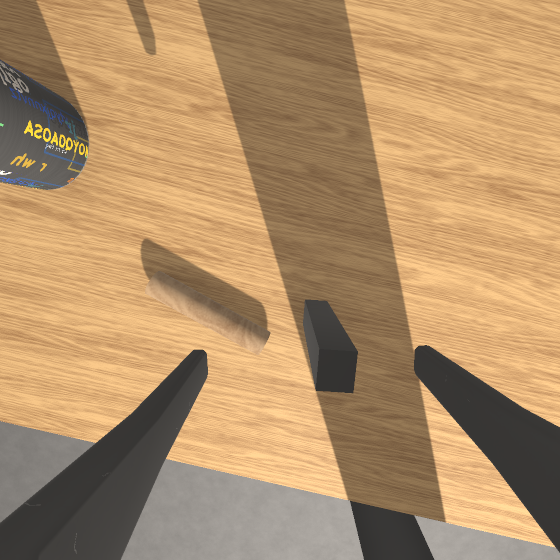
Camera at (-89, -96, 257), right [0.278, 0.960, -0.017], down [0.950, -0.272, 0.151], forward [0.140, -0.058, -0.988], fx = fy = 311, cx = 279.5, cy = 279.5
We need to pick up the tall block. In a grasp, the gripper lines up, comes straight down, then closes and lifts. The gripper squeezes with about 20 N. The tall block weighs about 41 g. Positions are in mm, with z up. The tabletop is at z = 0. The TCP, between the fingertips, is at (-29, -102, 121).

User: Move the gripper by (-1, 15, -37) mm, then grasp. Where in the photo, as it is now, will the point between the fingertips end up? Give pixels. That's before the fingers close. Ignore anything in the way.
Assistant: (329, 326)

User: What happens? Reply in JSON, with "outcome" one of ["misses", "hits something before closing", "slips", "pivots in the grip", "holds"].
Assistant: {"outcome": "holds"}

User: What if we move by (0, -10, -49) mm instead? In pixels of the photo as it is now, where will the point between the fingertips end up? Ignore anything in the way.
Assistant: (287, 333)

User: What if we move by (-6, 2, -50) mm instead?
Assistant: (304, 318)
